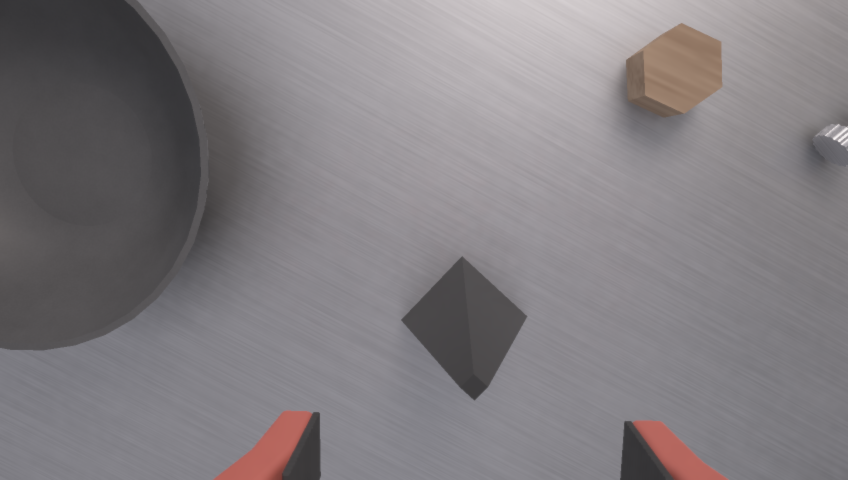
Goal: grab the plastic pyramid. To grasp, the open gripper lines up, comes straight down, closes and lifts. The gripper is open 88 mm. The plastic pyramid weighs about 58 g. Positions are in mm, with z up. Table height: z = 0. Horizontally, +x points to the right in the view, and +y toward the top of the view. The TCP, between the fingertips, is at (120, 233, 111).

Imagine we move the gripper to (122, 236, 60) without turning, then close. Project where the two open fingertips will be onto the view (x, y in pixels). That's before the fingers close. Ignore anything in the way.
(355, 368) and (583, 374)

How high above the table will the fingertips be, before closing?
60 mm

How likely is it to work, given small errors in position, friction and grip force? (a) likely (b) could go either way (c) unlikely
a

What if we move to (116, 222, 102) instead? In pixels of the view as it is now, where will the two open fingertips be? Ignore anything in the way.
(314, 460) and (595, 468)

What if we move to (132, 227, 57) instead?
(381, 387) and (604, 393)
